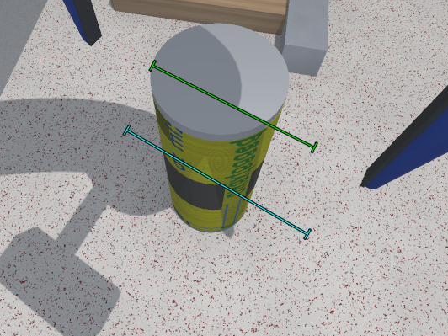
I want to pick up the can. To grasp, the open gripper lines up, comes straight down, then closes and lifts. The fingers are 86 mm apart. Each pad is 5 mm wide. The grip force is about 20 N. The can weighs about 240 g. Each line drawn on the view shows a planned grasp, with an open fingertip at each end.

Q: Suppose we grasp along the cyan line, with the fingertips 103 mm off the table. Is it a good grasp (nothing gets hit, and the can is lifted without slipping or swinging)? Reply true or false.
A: false
